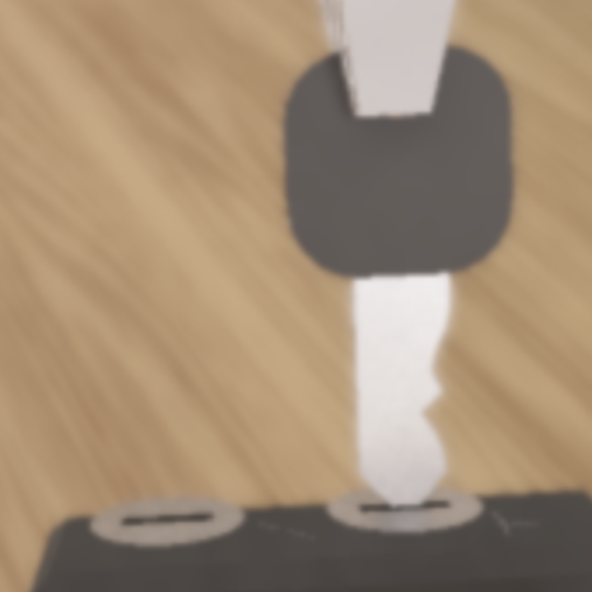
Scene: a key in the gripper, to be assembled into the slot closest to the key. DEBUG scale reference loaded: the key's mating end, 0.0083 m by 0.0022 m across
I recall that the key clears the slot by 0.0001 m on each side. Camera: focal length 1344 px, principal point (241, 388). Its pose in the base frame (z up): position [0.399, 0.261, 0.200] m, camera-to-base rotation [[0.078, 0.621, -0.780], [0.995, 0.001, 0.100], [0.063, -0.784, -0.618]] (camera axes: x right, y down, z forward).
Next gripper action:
It's lined up and straight, so push it straight in.
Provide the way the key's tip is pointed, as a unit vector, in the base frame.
[0.44, 0.07, -0.89]
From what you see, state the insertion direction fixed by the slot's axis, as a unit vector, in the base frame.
[0.44, 0.07, -0.89]
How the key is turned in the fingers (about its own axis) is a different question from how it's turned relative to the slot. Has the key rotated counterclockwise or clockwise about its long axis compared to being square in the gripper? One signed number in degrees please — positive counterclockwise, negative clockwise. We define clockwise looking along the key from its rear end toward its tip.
0
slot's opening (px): (404, 506)
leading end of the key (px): (404, 501)
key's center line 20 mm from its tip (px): (400, 289)
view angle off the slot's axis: 72°
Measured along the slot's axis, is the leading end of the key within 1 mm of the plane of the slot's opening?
yes
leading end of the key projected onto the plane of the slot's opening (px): (404, 506)
